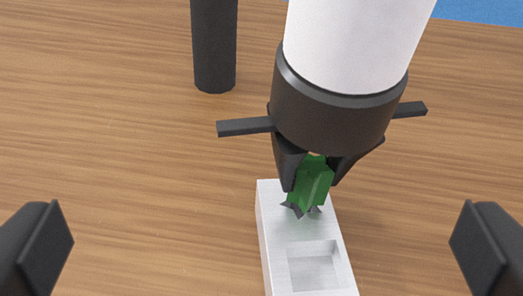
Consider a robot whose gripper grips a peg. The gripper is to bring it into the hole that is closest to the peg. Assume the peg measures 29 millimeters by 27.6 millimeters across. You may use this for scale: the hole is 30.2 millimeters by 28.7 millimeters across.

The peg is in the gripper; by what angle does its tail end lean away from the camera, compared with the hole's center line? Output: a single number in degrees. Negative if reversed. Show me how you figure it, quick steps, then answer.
If it were straight, the peg would be seen about 41° from end-on
It's seen about 35° from end-on
Its tail end leans 41 - 35 = 6° closer to the camera, so its lower end points farther from the camera
Answer: -6

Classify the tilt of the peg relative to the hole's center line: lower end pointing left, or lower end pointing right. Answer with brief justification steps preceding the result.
Lower end at (304, 198)
30 mm back along its center line: (311, 175)
If it were straight, that would be at (309, 171)
The difference has a component of 2.1 px right
At about 1.41 px/mm, that's 2.1 / 1.41 = 1.5 mm
Its tail end leans asin(1.5 / 30) = 3° that way, so its lower end points left
Answer: Left

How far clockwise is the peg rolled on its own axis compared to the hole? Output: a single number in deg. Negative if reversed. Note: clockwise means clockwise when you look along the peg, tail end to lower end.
-6

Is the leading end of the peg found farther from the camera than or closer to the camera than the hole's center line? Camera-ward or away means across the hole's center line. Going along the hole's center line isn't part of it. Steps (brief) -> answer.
Lower end at (304, 198), hole at (301, 203)
Gap along the axis ≈ 3.5 mm
Pushed straight in, it lands at (304, 201)
Its miss has a component of 2.0 px farther from the camera
Scale that way ≈ 0.99 px/mm
Offset = 2.0 / 0.99 = 2.0 mm
Answer: Farther
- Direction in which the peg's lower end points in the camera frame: [-0.08, 0.65, 0.76]
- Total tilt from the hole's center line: 6°
